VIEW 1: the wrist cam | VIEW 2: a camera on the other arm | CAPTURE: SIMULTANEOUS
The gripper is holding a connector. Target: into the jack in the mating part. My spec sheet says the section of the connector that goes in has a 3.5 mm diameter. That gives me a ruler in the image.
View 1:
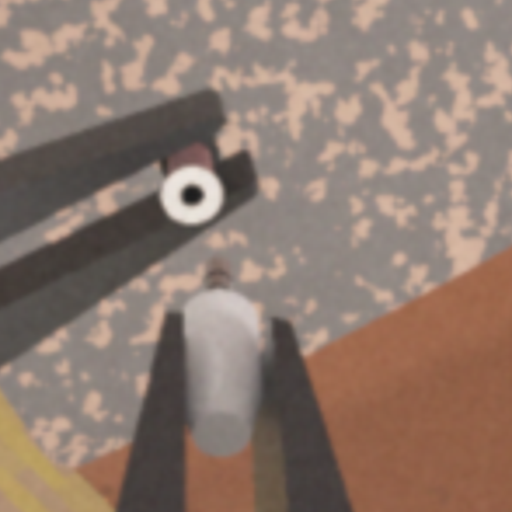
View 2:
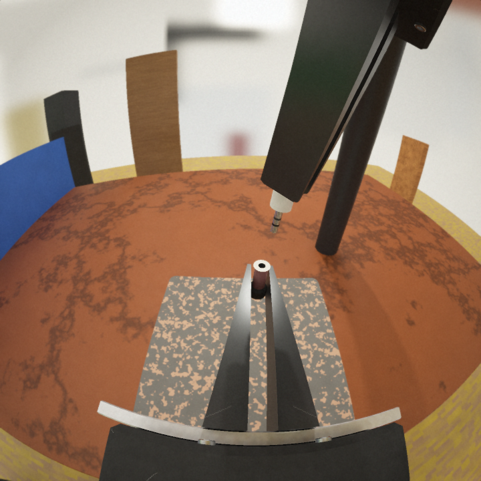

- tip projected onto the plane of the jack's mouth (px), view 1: (210, 207)
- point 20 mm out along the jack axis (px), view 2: (267, 234)

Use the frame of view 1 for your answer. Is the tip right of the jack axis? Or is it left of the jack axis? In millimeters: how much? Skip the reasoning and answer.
2.6 mm right
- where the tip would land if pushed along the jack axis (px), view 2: (267, 264)
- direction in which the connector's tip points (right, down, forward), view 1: [0.06, -0.44, 0.90]
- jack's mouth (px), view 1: (191, 195)
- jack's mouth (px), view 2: (261, 265)

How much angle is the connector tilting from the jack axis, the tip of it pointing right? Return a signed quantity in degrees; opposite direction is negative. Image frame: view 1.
3

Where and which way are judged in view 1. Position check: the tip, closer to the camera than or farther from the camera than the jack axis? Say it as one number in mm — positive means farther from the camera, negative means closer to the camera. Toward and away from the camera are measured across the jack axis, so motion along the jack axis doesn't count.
2.2

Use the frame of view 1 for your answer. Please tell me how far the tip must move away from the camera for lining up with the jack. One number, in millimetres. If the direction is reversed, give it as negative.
-2.2
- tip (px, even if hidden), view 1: (217, 265)
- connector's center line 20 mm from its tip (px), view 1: (219, 350)
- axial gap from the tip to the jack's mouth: 20.8 mm
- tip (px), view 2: (273, 231)
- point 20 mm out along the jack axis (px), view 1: (196, 249)
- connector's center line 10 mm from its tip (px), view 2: (278, 214)

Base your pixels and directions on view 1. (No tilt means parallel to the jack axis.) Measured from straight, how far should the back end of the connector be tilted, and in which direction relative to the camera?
5°, toward the camera

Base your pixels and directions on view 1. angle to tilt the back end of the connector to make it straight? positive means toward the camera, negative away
+5°

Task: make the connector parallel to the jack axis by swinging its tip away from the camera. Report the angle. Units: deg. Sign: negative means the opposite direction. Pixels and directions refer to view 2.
-4

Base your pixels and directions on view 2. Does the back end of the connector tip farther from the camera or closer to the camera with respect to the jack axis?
closer
